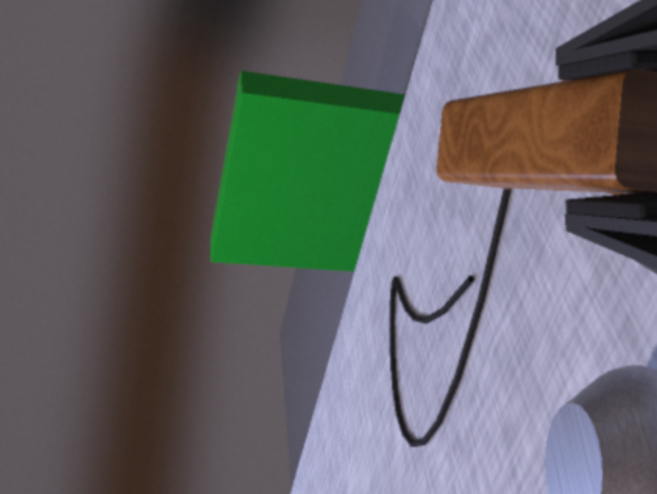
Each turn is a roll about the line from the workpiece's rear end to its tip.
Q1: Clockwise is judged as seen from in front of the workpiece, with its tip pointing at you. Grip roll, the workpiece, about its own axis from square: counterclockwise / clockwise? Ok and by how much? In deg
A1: Counterclockwise, 10.0°

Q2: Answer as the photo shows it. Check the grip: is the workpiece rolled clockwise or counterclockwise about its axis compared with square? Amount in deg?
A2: Clockwise, 10.0°

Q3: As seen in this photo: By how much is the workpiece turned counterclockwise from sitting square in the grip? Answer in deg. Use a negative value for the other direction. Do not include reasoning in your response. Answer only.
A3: -10.0

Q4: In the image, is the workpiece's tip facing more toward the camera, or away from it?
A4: Away

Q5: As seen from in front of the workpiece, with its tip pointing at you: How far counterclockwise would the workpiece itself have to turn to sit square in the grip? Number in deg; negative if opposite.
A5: -10.0
